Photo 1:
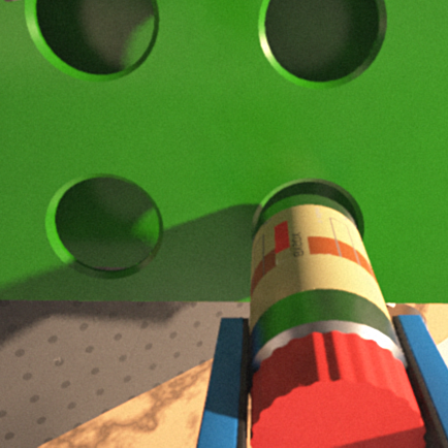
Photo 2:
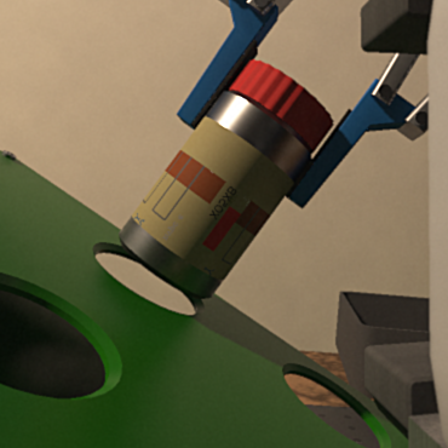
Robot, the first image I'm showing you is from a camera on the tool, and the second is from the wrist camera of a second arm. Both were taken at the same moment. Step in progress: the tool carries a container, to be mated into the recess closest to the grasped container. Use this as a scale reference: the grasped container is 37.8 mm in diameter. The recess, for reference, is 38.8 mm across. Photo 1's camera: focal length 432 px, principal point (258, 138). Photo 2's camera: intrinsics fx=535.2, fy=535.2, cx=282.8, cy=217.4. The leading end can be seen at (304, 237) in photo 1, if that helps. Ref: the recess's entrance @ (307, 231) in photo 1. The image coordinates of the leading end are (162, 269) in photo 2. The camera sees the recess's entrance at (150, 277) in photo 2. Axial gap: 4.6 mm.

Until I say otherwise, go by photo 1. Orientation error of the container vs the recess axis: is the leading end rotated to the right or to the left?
right
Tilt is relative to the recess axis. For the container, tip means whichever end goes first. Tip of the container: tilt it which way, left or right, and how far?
4° to the left
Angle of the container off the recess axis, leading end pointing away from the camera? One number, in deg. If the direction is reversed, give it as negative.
-5
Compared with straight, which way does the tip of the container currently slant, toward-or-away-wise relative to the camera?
Toward the camera
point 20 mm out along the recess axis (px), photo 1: (316, 259)
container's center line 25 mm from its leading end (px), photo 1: (311, 283)
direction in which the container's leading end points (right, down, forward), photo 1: [0.01, -0.35, 0.94]
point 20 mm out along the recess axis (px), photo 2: (182, 228)
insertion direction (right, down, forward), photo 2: [-0.55, 0.83, 0.06]
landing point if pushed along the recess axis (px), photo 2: (155, 280)
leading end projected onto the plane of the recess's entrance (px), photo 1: (302, 231)
